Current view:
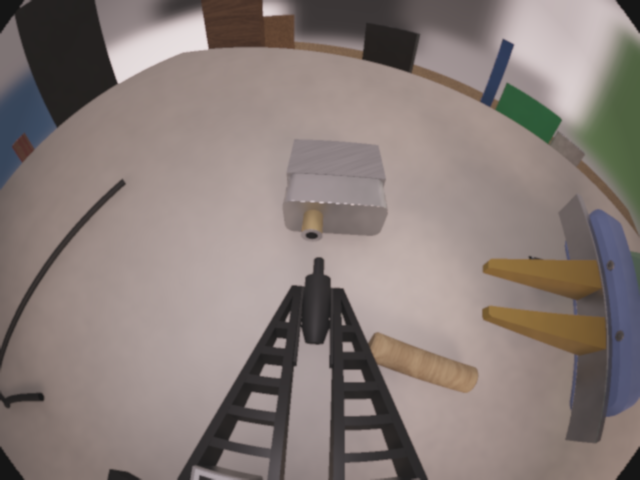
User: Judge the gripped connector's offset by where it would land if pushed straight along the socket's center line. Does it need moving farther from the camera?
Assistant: No.
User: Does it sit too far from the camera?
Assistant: Yes.
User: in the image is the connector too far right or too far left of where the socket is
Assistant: too far right
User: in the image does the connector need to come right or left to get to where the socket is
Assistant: left
